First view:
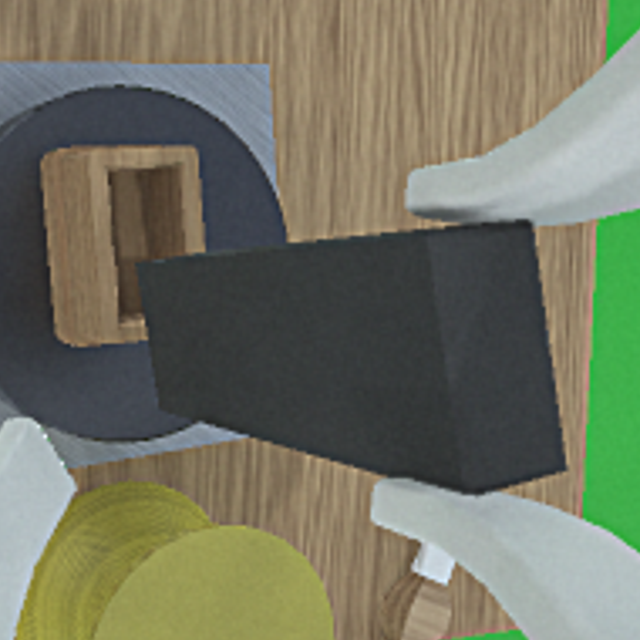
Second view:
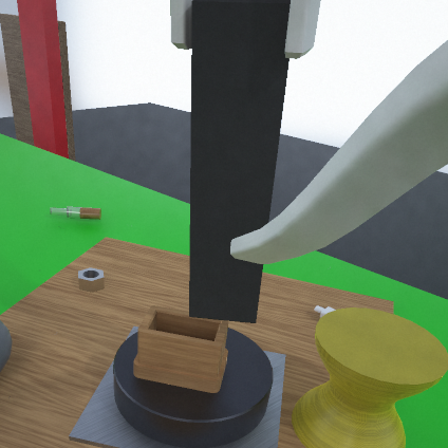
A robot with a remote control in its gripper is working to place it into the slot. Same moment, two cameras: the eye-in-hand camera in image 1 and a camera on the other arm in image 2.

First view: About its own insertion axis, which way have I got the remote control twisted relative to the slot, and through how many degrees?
Counterclockwise, through 4 degrees.

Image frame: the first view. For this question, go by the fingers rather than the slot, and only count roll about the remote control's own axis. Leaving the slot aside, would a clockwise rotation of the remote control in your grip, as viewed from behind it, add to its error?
No

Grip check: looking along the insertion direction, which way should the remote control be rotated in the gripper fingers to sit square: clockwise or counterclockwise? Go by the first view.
Clockwise

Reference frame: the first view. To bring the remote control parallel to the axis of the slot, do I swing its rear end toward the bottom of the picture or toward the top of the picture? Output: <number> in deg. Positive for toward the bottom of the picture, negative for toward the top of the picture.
2

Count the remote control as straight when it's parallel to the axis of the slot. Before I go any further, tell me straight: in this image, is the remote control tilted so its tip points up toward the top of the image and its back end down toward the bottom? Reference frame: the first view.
No

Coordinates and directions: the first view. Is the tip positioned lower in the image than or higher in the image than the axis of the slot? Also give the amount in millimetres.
18.6 mm lower

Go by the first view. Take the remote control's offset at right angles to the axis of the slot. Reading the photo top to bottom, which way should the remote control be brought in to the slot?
Toward the top

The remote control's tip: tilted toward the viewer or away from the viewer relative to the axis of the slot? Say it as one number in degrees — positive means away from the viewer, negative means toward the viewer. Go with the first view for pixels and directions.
5

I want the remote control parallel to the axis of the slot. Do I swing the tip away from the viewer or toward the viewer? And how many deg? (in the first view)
5° toward

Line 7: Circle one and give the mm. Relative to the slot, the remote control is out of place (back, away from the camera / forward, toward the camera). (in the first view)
Back, away from the camera, 3.5 mm

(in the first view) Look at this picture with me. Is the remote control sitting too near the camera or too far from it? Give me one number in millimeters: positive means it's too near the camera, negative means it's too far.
-3.5 mm
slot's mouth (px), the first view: x=151, y=244
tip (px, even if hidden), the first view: x=179, y=330
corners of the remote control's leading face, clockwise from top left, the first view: x=139, y=267, x=196, y=258, x=218, y=391, x=162, y=404
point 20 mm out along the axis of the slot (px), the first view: x=187, y=243
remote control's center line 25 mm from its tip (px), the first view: x=219, y=333
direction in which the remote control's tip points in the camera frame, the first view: [-0.42, -0.01, 0.91]
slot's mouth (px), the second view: x=184, y=324
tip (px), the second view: x=223, y=312
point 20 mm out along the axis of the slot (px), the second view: x=187, y=290
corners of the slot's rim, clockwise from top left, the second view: x=157, y=310, x=220, y=321, x=214, y=340, x=147, y=327
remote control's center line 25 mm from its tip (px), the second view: x=226, y=268
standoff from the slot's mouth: 11.3 mm
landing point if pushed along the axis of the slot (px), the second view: x=221, y=331
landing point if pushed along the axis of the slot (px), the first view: x=159, y=327

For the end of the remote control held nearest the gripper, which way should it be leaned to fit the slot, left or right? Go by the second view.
right
